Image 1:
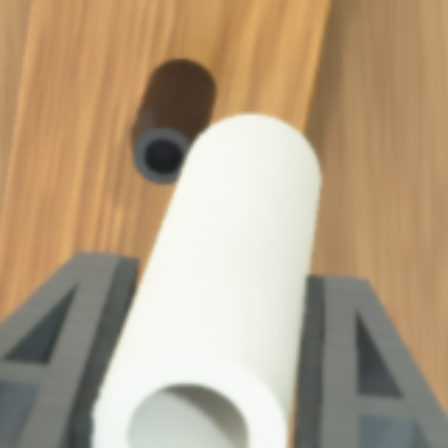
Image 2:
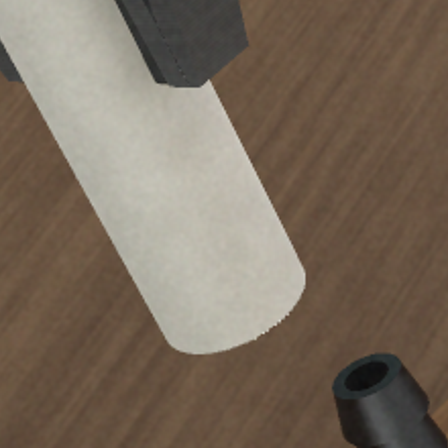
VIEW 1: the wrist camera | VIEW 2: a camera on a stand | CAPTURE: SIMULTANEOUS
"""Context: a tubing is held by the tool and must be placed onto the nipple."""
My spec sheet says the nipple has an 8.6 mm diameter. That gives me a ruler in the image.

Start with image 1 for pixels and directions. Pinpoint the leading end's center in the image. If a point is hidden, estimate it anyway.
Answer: [252, 178]
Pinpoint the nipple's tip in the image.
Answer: [163, 156]
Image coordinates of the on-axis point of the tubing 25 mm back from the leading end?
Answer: [227, 279]
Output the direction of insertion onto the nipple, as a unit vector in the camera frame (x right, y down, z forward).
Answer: [-0.01, -0.29, 0.96]
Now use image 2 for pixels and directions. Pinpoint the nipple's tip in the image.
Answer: [366, 376]
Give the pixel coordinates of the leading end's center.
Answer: [236, 305]
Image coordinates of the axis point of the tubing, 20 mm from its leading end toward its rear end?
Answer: [143, 130]
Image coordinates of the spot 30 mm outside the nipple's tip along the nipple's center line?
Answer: [235, 100]
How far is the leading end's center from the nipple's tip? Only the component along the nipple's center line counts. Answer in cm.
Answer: 0.88 cm
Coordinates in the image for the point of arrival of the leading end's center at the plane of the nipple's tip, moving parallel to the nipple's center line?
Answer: [273, 380]
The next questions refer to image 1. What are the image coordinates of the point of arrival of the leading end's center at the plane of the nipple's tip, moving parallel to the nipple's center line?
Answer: [257, 145]
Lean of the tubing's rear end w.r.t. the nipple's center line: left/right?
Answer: Left
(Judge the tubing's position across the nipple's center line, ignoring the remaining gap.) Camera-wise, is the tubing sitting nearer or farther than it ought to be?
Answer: nearer
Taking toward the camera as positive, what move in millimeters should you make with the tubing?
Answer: -3.5 mm
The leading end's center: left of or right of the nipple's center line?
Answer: Right
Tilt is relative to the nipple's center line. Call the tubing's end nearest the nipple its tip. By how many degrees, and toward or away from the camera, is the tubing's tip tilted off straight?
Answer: 2.4 degrees, away from the camera.
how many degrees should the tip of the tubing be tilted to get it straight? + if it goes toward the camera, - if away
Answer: +2.4°
